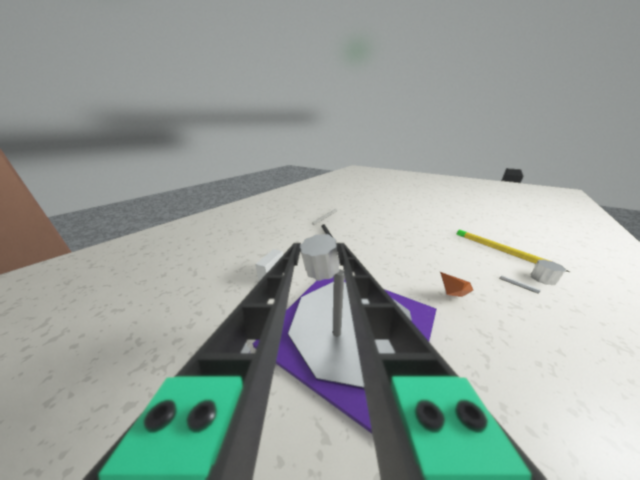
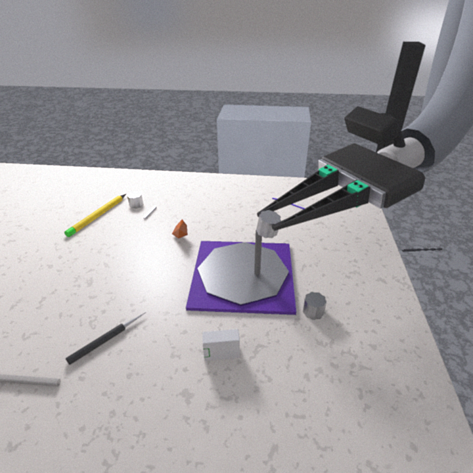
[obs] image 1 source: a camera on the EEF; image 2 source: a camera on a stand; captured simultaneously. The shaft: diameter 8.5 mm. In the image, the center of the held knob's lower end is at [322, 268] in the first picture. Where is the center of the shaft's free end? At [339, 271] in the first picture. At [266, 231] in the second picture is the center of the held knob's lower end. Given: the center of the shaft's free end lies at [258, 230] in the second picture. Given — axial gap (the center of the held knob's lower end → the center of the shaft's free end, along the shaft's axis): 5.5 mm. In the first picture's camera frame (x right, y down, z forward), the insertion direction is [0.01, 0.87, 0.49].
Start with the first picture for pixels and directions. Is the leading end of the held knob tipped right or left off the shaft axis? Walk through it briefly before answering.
Leading end at [322, 268]
20 mm back along its center line: [318, 246]
If it were straight, that would be at [322, 244]
The difference has a component of 3.7 px left
At about 1.45 px/mm, that's 3.7 / 1.45 = 2.6 mm
Its upper end leans asin(2.6 / 20) = 7° that way, so its leading end points right
=> Right

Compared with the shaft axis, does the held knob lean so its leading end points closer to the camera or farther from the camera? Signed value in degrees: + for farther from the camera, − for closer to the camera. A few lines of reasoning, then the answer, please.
If it were straight, the held knob would be seen about 53° from end-on
It's seen about 49° from end-on
Its upper end leans 53 - 49 = 4° closer to the camera, so its leading end points farther from the camera
=> +4
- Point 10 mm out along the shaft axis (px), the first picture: [339, 260]
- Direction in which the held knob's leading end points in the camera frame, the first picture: [0.15, 0.82, 0.55]
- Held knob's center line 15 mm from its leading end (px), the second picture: [269, 221]
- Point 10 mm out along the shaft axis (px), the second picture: [259, 223]
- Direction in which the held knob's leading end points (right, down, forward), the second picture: [-0.13, 0.75, 0.65]
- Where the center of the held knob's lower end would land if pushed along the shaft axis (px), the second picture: [266, 235]
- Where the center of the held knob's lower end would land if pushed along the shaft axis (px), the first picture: [322, 274]
